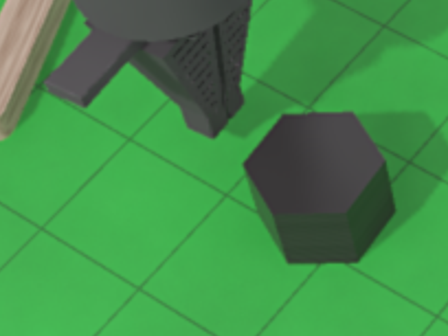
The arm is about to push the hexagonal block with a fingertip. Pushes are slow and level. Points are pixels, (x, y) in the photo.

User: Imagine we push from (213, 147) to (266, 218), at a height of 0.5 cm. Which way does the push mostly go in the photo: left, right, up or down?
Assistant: down

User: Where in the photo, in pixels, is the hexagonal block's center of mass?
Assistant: (320, 188)

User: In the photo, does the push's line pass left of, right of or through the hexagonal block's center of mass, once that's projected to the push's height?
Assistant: Left of it

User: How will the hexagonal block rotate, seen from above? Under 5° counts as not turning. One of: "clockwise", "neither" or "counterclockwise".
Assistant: counterclockwise
